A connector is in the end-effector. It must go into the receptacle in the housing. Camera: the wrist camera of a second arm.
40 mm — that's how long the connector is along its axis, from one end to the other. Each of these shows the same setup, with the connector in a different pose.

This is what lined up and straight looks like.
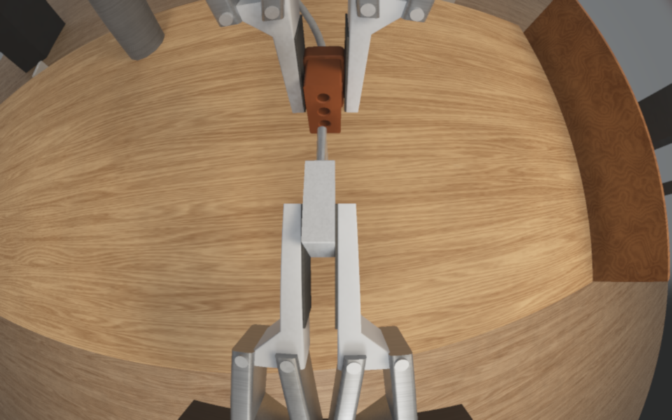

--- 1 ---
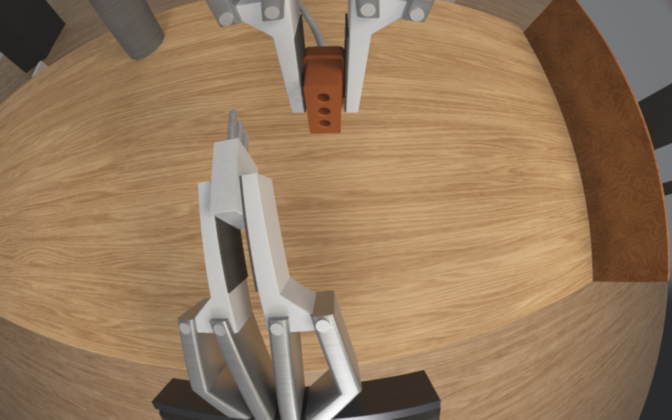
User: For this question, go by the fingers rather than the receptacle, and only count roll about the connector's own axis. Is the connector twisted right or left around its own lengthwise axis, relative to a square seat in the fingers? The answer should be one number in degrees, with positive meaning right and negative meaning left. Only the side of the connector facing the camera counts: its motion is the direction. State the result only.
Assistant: 2
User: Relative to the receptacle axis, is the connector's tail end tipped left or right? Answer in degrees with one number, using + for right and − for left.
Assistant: 8
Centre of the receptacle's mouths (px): (324, 112)
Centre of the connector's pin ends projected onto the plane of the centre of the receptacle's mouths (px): (242, 113)
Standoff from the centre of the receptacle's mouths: 5.3 mm

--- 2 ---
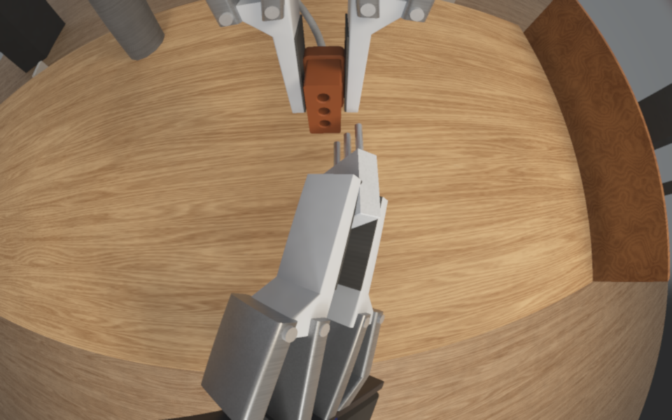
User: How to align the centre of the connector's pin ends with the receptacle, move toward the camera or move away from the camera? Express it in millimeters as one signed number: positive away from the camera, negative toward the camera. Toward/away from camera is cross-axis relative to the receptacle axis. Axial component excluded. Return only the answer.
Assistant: -12.4
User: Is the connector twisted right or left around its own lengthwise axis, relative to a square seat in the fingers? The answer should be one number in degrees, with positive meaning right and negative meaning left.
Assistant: -23
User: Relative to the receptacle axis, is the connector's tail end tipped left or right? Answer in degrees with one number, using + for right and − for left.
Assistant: 0
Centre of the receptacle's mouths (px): (324, 112)
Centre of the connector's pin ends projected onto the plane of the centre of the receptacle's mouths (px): (347, 130)
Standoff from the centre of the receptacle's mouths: 2.5 mm

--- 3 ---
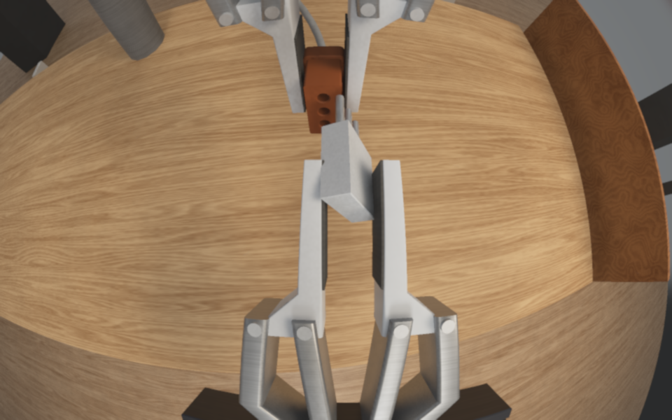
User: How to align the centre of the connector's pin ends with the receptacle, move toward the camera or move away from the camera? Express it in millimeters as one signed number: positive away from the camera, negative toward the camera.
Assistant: 3.9
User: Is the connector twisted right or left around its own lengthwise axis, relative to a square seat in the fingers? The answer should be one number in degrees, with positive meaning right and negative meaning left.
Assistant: -23
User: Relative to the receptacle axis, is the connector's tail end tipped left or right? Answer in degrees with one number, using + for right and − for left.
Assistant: 0
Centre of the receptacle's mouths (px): (324, 112)
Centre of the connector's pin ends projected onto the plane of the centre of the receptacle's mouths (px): (347, 105)
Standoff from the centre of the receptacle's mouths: 2.9 mm

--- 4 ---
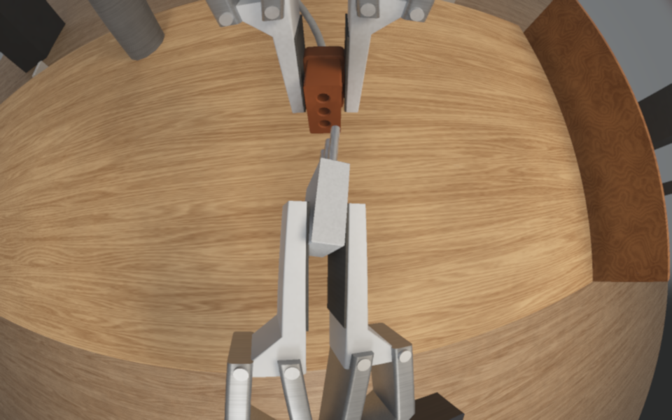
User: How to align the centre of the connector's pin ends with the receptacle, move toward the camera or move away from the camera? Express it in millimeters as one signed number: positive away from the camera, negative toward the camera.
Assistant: 1.3
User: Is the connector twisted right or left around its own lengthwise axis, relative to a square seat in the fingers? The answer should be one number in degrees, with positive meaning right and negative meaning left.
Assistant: 0
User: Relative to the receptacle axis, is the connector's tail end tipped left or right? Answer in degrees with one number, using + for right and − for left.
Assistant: -4
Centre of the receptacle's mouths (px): (324, 112)
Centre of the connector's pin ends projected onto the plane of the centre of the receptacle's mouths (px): (330, 110)
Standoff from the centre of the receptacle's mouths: 15.1 mm

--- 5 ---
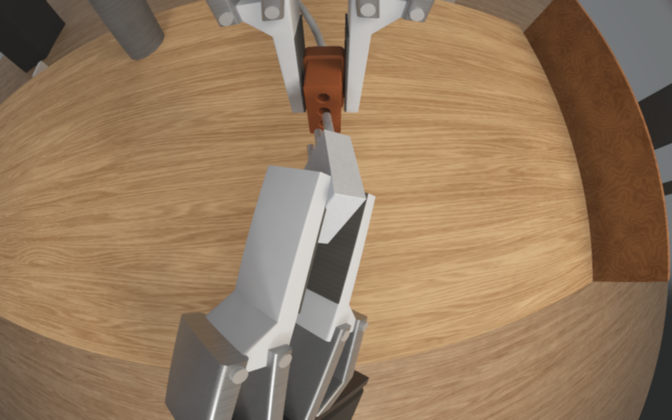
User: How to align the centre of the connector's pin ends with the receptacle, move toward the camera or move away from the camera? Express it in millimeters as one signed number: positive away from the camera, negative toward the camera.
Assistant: -0.2
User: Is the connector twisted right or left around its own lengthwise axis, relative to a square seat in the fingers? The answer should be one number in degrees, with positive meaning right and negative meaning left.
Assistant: -27
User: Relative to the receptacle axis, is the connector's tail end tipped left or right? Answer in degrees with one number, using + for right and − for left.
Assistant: 7
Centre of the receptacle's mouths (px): (324, 112)
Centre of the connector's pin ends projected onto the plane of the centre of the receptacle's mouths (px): (319, 112)
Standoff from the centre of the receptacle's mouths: 10.1 mm

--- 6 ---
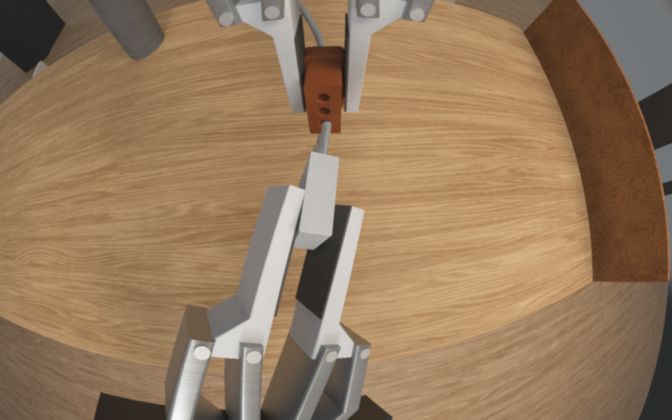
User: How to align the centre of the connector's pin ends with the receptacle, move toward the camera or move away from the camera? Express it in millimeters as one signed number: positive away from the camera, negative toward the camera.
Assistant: -0.3
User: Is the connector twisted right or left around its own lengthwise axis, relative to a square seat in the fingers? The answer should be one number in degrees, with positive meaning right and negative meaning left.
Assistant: -19
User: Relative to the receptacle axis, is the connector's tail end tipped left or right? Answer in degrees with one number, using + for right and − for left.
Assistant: -5
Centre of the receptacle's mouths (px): (324, 112)
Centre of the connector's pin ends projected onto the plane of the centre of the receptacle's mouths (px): (322, 112)
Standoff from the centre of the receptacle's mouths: 12.1 mm

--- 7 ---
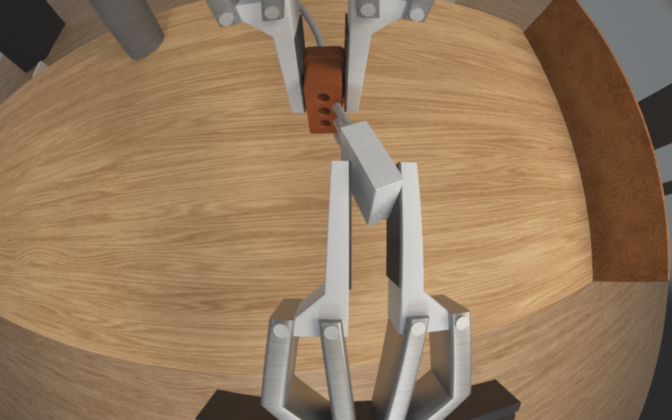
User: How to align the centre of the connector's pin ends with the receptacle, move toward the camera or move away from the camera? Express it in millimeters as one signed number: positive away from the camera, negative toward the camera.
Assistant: -0.1
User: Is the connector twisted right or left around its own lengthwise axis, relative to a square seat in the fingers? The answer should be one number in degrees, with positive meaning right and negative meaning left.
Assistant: -1
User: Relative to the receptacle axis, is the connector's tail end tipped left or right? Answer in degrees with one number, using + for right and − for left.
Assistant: 22
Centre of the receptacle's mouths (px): (324, 112)
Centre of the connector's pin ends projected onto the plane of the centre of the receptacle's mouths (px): (336, 112)
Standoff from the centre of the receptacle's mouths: 4.7 mm
